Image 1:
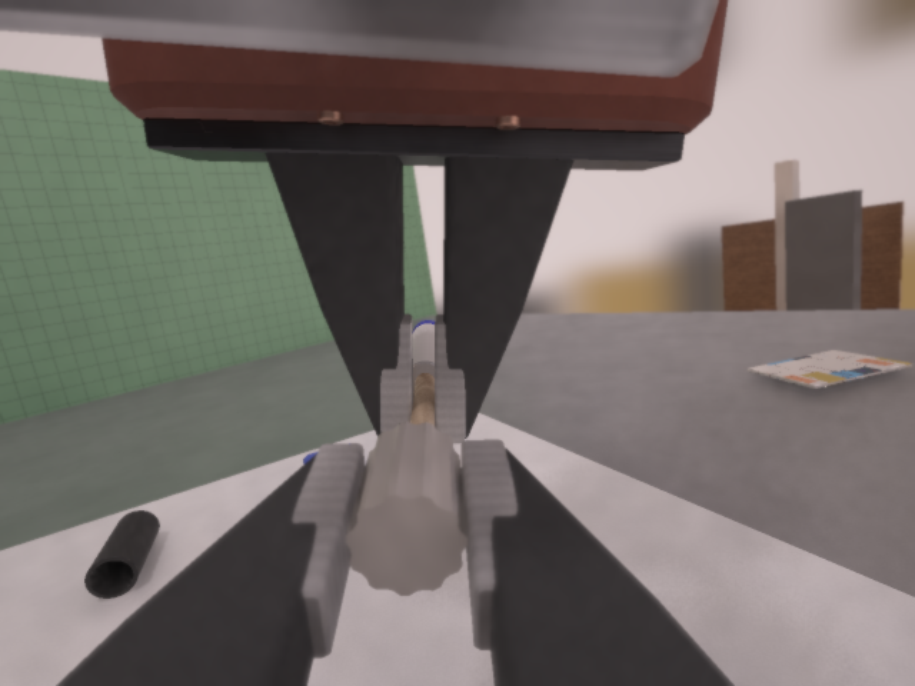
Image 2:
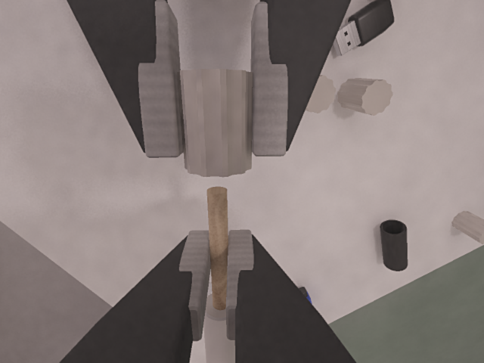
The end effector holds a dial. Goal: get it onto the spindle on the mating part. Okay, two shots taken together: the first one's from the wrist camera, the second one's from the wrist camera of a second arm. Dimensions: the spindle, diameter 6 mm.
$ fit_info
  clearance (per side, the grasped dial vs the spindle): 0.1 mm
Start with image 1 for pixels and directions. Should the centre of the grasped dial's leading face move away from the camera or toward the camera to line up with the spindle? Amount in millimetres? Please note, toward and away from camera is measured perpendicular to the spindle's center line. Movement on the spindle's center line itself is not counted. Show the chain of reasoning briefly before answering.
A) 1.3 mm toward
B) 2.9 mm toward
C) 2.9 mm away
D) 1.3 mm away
Image 1: leading end at x=414, y=462, spindle at x=420, y=454
Image 2: leading end at x=218, y=166, spindle at x=217, y=190
Let g be the gap along the axis, d the offset away from image 1's camera, and s the offset to the right in image 1
s ≈ -1.1 mm
In image 1 it looks 1.5 mm out along the axis: 0.5 g + 0.86 d + 0.01 s = 1.5
In image 2 it looks 6.3 mm out along the axis: 0.93 g + 0.36 d + 0.06 s = 6.3
Solving: g = 8.0 mm, d = -2.9 mm
Answer: C
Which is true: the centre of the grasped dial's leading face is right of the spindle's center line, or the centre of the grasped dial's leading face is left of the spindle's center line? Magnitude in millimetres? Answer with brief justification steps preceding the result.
Leading end at x=414, y=462, spindle at x=420, y=454
Gap along the axis ≈ 7.9 mm
Pushed straight on, it lands at x=416, y=442
Its miss has a component of 5.3 px left
Scale that way ≈ 4.66 px/mm
Offset = 5.3 / 4.66 = 1.1 mm
Answer: 1.1 mm left
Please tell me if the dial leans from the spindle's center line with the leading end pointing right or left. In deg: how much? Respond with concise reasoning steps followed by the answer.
Leading end at x=414, y=462
20 mm back along its center line: x=408, y=531
If it were straight, that would be at x=408, y=531
The difference has a component of 0.0 px left
At about 6.46 px/mm, that's 0.0 / 6.46 = 0.0 mm
Its tail end leans asin(0.0 / 20) = 0° that way
Answer: 0 degrees
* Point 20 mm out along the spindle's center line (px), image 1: x=416, y=514
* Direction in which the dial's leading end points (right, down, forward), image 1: [-0.04, -0.28, 0.96]
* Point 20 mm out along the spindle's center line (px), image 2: x=214, y=120
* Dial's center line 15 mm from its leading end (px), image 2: x=216, y=109
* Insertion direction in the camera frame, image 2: [0.00, 0.94, 0.33]
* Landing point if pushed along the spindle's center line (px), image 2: x=219, y=193
